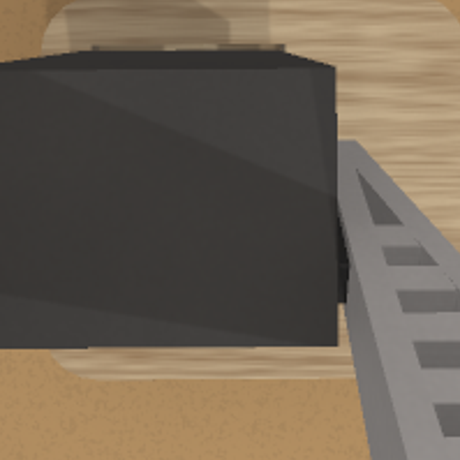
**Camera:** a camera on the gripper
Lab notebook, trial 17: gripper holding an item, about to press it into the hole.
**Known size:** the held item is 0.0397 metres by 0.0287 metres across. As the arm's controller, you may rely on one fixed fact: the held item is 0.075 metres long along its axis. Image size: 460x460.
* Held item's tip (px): (179, 120)
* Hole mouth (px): (188, 116)
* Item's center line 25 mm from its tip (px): (172, 138)
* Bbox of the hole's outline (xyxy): [91, 43, 286, 188]
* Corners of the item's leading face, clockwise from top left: (82, 50), (276, 49), (277, 191), (82, 192)
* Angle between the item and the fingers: 26.6°
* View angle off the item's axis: 7.3°
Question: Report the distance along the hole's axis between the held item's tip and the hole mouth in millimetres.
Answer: Can't tell exactly when looking along the axis: roughly 0 to 16 mm. A side view would settle it.
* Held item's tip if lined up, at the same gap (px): (187, 120)
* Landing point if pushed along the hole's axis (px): (181, 116)
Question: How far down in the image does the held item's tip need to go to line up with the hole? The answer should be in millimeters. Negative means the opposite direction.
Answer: -0.1
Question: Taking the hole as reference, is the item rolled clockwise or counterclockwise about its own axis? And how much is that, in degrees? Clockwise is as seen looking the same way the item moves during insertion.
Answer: 0.0°
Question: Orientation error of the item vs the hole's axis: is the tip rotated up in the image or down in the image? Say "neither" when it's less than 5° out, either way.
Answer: neither
